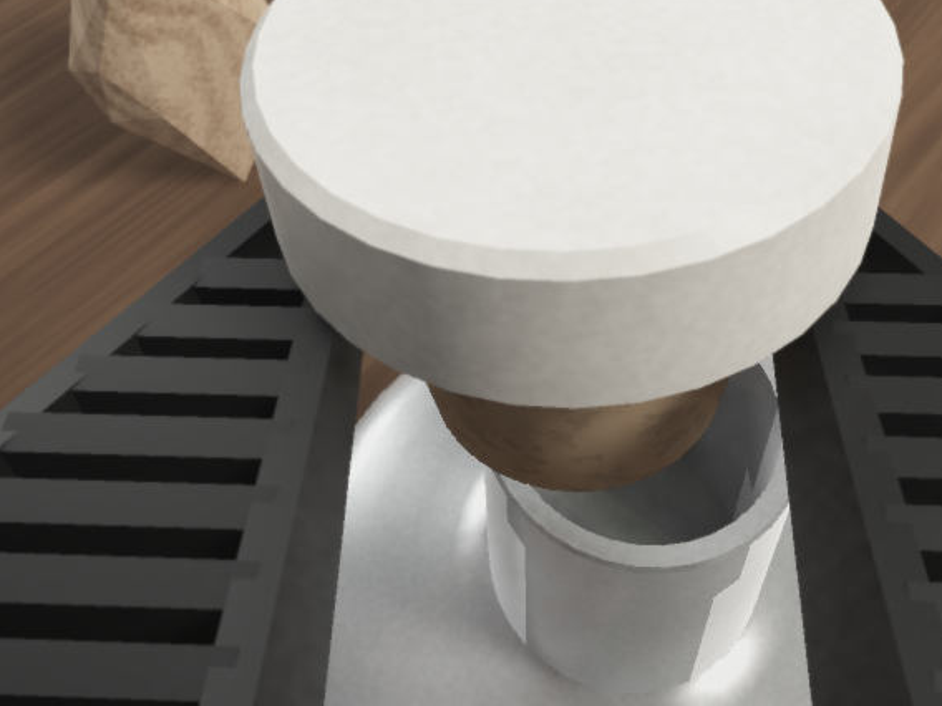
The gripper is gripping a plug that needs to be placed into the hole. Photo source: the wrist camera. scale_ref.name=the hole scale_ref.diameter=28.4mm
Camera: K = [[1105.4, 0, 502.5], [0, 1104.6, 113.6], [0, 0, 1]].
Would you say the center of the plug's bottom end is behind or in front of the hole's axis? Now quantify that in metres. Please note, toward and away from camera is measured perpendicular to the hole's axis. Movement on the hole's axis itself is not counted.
In front, 0.0120 m
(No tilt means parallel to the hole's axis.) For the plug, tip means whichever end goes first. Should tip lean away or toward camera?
away
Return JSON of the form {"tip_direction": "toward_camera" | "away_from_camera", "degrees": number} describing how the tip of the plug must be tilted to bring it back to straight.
{"tip_direction": "away_from_camera", "degrees": 4}
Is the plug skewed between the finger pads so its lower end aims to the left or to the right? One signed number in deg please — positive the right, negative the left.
4
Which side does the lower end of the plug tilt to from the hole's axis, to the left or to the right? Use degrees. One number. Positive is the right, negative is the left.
3
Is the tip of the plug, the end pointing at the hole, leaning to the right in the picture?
Yes
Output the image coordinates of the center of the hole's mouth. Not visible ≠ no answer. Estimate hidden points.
(642, 411)
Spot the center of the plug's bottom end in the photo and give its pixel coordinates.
(575, 360)
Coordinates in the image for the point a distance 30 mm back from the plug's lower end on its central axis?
(565, 61)
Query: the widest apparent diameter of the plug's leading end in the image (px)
292 px
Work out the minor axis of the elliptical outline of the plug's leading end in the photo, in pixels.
238 px
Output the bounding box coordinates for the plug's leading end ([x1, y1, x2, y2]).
[431, 252, 723, 491]
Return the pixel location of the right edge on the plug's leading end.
(723, 373)
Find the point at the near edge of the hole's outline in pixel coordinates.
(631, 543)
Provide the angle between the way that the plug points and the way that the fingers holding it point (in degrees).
95°
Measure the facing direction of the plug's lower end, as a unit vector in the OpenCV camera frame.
[0.06, 0.76, 0.64]
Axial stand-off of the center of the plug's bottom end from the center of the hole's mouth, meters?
0.0265 m
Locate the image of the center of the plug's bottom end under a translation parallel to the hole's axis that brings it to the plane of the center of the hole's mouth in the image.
(567, 512)
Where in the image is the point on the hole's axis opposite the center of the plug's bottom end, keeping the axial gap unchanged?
(663, 251)
